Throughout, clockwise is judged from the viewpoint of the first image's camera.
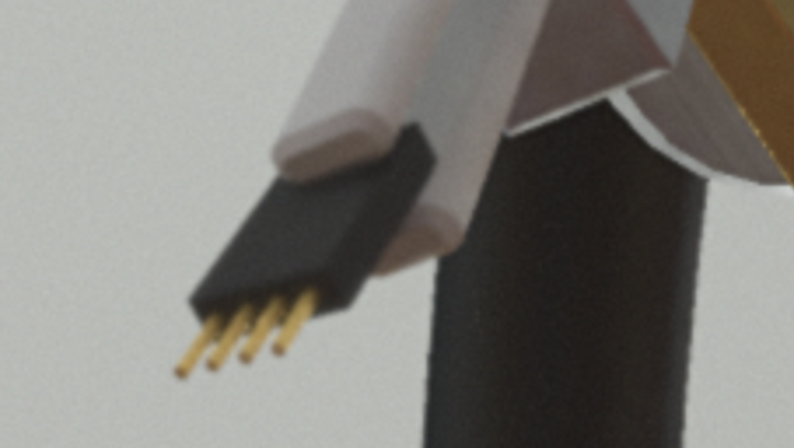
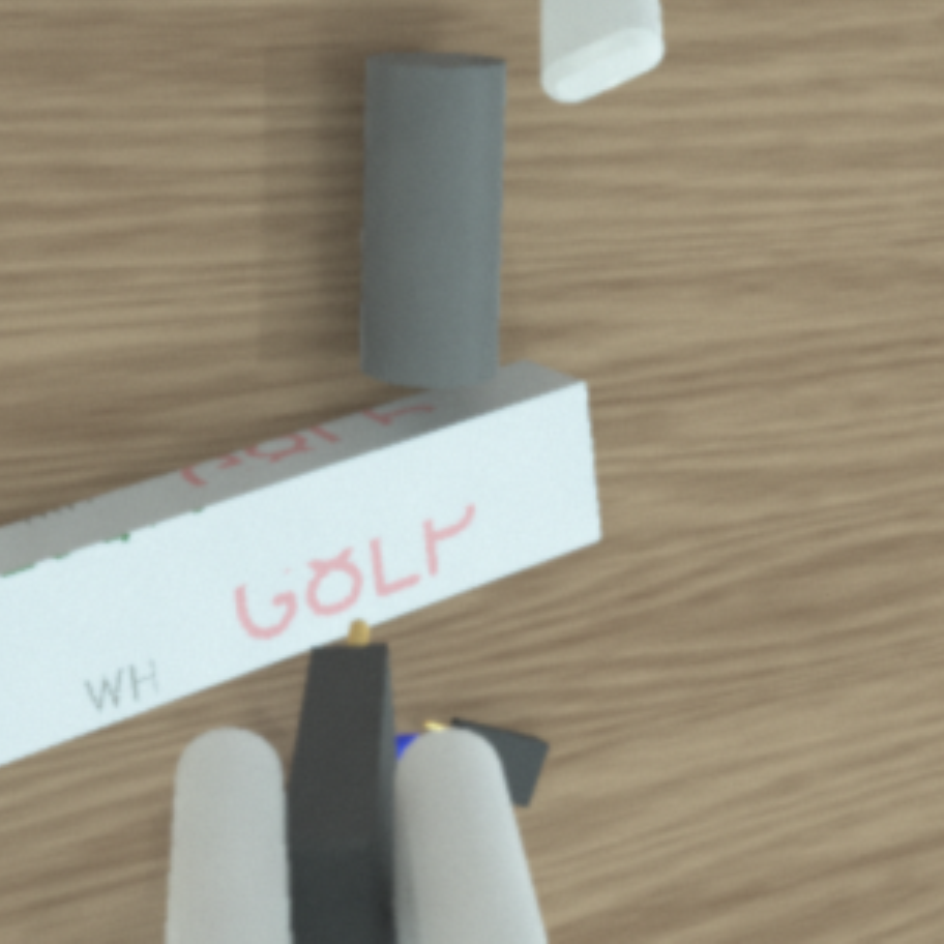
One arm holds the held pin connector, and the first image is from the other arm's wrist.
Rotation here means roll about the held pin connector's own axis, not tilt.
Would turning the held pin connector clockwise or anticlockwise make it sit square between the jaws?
anticlockwise

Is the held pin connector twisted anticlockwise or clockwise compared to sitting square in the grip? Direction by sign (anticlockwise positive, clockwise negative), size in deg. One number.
-5
